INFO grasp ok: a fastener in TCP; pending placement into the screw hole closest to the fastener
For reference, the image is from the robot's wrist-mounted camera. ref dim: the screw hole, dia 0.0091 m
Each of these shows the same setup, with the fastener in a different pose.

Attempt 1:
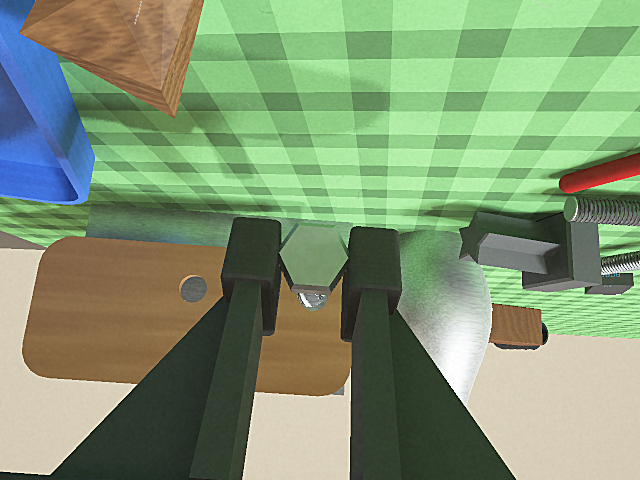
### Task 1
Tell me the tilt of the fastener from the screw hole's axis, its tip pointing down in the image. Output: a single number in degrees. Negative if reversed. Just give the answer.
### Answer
0
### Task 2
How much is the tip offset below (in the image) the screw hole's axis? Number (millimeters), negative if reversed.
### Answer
2.2
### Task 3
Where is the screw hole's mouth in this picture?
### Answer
x=313, y=297
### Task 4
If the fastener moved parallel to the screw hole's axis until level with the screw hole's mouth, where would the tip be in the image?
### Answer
x=309, y=303

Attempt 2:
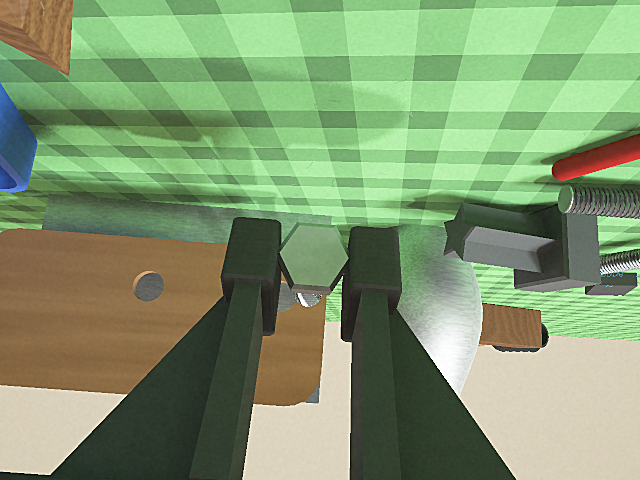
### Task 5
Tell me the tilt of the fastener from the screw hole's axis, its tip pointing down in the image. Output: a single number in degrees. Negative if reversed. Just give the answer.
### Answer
0
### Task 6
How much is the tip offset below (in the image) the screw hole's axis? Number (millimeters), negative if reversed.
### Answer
0.3
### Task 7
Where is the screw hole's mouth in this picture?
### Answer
x=281, y=296
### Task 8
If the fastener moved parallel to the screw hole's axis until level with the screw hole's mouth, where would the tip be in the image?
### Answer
x=307, y=297

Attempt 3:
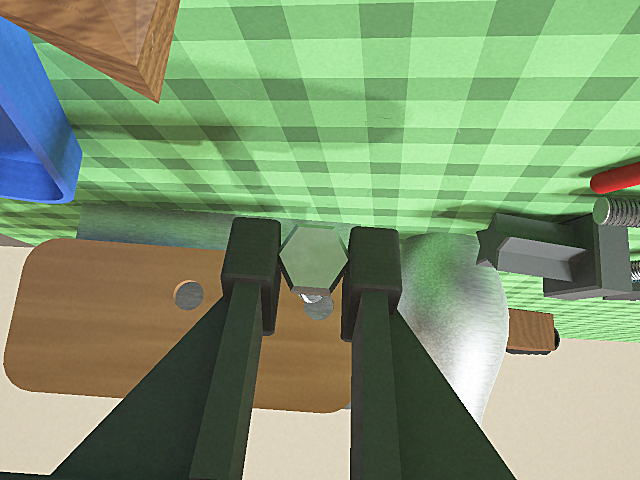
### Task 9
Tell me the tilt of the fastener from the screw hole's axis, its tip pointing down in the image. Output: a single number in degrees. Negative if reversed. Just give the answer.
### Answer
-2
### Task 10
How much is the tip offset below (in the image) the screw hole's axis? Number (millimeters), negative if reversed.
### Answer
-3.0
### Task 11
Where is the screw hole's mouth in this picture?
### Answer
x=318, y=305
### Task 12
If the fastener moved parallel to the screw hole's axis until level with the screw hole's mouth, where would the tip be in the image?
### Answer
x=310, y=295

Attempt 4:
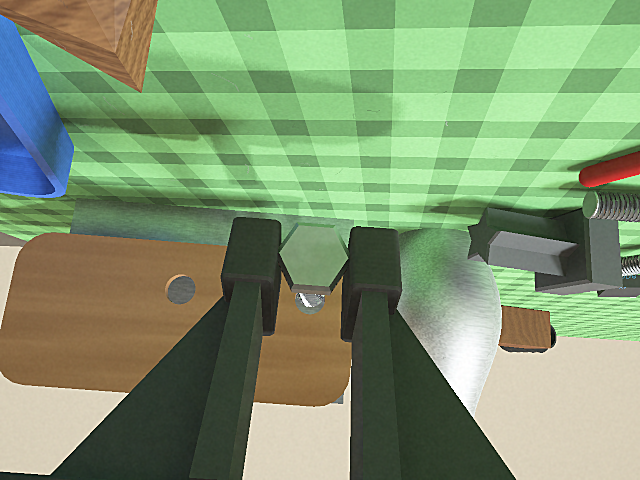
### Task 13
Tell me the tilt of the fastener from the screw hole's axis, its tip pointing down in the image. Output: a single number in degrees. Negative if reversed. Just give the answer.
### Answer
0
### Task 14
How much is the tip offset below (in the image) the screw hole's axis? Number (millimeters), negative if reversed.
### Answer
0.0
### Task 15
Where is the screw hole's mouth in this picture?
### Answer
x=310, y=299
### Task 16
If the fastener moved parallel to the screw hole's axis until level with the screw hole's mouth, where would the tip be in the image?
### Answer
x=310, y=299

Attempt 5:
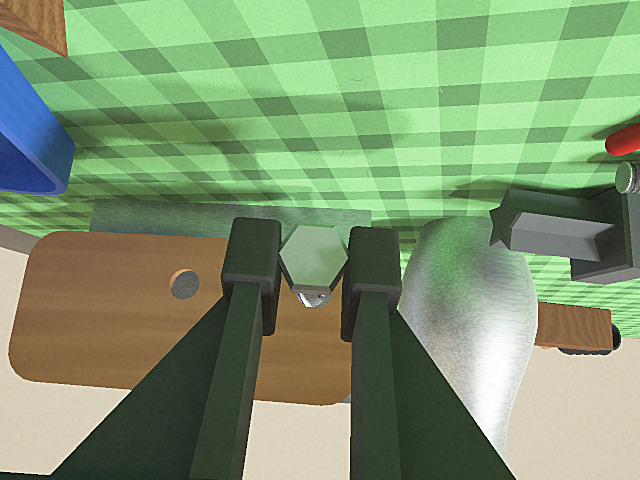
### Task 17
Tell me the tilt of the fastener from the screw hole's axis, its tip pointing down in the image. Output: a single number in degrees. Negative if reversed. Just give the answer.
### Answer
-1
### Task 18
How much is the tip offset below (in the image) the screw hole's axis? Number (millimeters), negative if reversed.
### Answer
1.0
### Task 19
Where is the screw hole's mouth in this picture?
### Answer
x=316, y=292
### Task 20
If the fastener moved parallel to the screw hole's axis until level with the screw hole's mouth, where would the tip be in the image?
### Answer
x=312, y=295

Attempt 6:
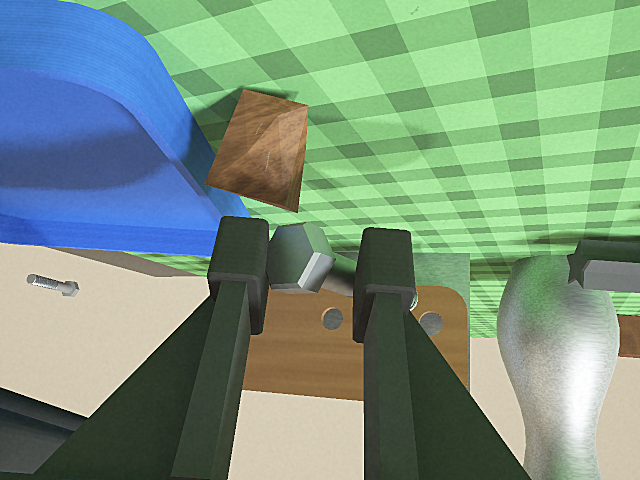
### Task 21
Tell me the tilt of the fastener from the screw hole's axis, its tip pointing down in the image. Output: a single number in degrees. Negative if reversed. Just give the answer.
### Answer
2
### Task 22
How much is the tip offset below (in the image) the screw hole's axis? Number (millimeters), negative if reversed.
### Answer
0.7
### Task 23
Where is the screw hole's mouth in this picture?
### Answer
x=430, y=323
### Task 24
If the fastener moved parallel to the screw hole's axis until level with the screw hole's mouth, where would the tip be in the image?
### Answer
x=426, y=325

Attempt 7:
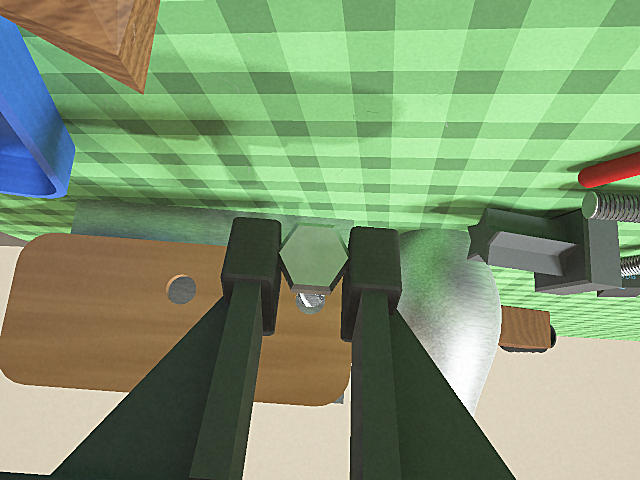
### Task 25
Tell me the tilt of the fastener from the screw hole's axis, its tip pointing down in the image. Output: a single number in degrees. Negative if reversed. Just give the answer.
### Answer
0
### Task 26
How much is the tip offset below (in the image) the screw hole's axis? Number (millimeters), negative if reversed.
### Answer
0.0
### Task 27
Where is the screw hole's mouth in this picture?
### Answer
x=310, y=299
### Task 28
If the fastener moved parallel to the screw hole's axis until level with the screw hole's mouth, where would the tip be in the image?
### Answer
x=310, y=299

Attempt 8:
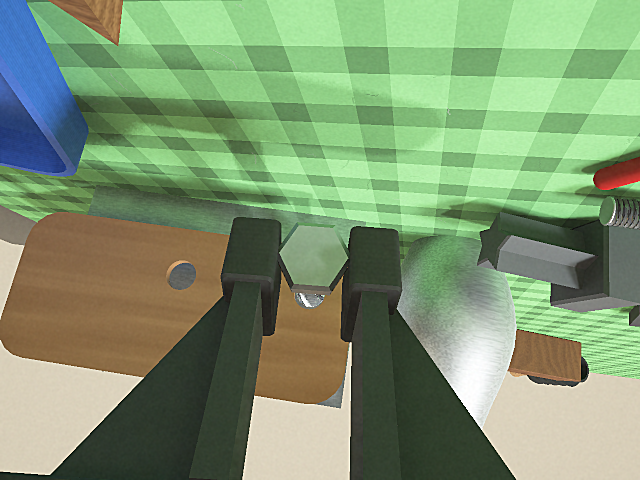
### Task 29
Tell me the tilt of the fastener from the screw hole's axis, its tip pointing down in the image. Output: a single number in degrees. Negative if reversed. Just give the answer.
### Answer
-2
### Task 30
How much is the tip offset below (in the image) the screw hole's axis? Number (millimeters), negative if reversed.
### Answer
1.6
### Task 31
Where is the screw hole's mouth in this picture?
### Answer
x=309, y=293
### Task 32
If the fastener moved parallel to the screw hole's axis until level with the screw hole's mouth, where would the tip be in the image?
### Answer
x=312, y=299
